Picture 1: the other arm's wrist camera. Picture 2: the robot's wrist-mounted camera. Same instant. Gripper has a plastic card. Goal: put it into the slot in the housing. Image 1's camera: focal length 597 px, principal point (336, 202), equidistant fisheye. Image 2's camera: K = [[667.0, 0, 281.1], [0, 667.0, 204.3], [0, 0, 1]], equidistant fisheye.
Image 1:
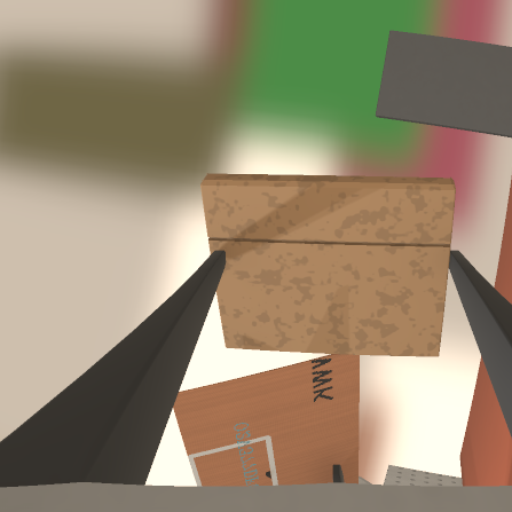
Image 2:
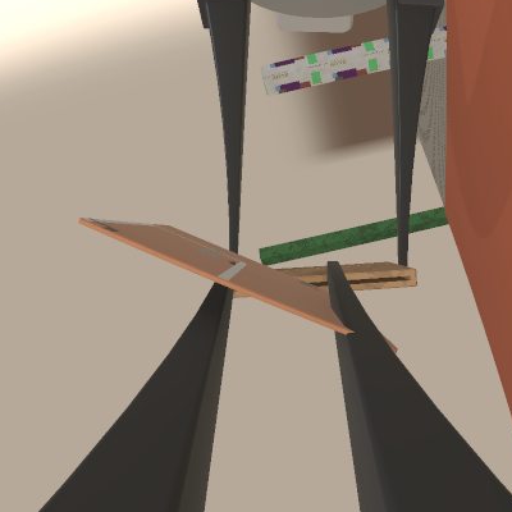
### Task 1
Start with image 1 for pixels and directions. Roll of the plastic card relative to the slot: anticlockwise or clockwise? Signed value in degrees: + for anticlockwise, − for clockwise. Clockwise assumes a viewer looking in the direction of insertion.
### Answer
-26
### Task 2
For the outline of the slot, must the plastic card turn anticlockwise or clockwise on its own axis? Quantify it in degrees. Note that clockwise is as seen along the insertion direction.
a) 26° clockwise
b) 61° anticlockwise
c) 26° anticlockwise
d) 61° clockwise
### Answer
c
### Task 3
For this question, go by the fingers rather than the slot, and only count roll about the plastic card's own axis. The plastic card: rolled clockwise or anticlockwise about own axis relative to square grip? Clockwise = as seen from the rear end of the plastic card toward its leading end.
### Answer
Clockwise
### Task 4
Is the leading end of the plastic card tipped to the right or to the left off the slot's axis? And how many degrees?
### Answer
0°
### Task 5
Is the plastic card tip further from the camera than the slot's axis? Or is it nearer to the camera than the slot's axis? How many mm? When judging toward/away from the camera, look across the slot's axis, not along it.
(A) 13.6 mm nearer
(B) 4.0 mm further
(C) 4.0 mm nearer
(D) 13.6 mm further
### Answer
C
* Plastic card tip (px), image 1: (266, 371)
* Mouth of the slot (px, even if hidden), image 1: (331, 348)
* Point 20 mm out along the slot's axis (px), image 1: (333, 397)
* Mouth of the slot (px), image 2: (317, 284)
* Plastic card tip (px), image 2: (256, 263)
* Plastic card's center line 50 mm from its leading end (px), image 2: (247, 273)
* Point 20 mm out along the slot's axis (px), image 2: (321, 290)
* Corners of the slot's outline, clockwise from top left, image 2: (226, 287), (406, 276), (407, 280), (226, 291)
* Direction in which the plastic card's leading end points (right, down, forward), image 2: [0.00, 0.04, 1.00]
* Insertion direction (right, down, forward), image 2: [0.00, 0.04, 1.00]
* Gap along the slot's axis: 3.2 mm
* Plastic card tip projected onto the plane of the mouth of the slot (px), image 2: (256, 262)
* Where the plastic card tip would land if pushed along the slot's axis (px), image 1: (265, 363)
